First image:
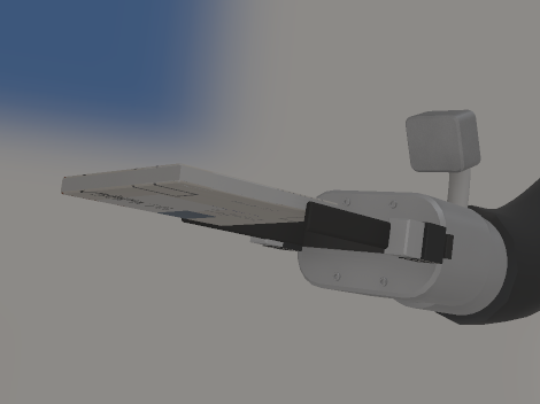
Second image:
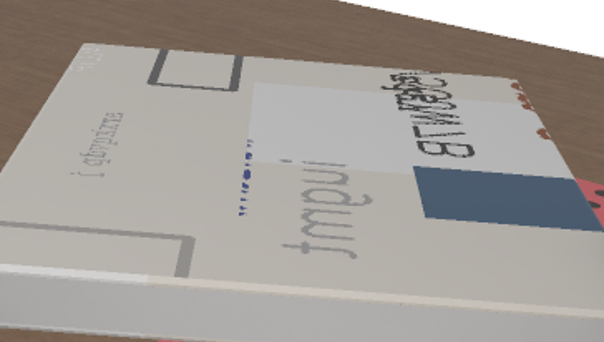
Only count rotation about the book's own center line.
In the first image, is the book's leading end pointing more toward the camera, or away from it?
toward

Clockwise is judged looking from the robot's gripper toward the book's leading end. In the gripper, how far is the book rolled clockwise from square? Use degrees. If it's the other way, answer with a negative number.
4.9

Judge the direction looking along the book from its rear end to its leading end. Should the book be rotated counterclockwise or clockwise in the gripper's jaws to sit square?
counterclockwise

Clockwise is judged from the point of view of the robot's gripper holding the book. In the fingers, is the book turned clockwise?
yes
